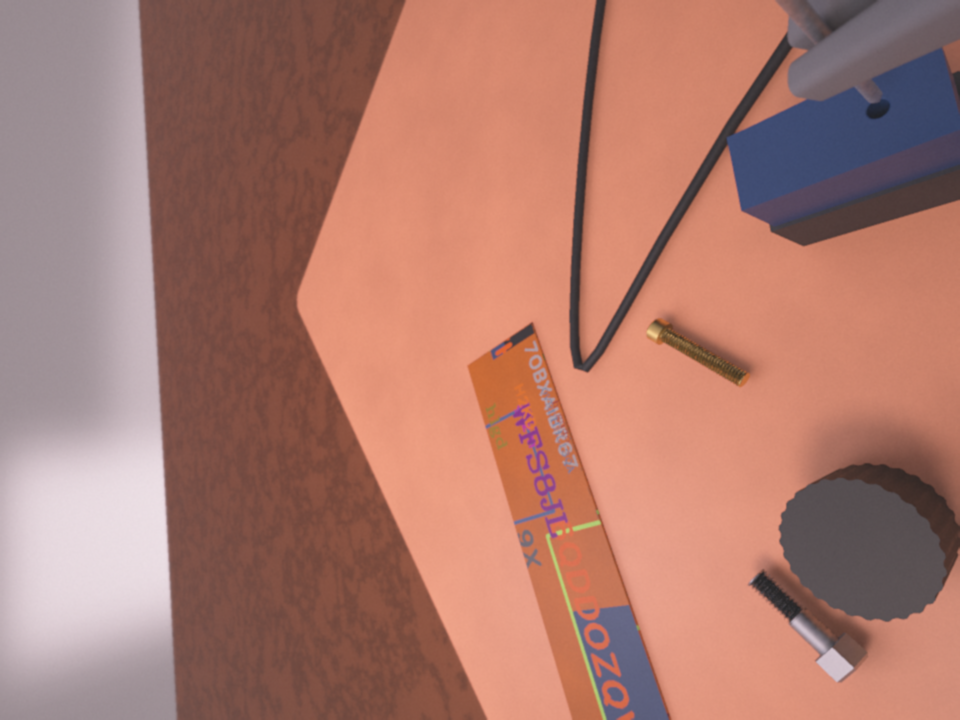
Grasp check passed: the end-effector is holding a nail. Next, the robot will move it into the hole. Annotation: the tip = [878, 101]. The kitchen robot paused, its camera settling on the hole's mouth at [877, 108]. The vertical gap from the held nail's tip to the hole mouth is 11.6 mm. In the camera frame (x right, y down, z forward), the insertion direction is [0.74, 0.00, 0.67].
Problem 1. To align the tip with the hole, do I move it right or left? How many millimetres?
left, 2 mm
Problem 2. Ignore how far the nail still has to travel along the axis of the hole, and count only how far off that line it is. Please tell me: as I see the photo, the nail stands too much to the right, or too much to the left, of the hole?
Too much to the right
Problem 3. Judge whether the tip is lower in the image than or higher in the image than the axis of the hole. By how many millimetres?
lower, 3 mm
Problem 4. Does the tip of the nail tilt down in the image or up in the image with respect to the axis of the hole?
up
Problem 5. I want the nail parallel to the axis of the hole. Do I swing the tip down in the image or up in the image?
down
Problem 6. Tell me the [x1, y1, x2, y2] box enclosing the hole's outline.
[866, 98, 889, 118]
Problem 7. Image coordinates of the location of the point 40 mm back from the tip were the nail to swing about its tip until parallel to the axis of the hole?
[817, 10]
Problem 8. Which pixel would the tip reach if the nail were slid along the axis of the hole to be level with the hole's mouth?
[891, 119]
